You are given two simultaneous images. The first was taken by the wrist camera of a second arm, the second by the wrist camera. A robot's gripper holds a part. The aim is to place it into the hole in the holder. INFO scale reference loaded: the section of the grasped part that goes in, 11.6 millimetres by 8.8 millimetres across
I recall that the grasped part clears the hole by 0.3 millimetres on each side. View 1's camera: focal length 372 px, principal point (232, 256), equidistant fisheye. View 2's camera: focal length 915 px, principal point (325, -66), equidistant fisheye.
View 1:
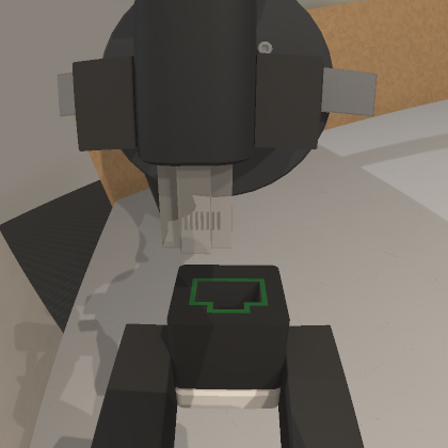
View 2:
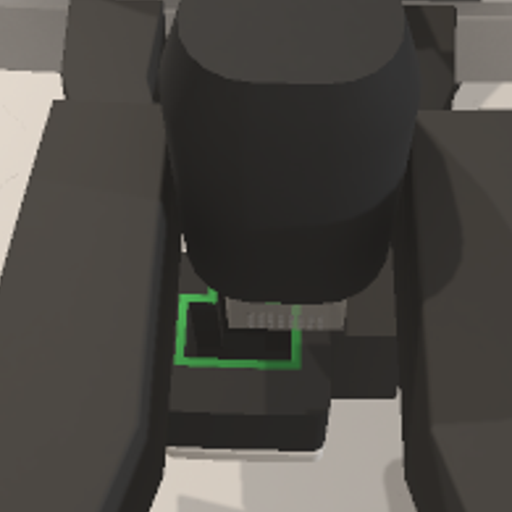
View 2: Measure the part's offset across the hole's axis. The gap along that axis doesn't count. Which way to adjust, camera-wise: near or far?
Far.
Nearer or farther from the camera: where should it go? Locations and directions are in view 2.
farther
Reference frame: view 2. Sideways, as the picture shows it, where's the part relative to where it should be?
Too far right
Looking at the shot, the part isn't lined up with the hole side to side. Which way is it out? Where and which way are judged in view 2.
Right
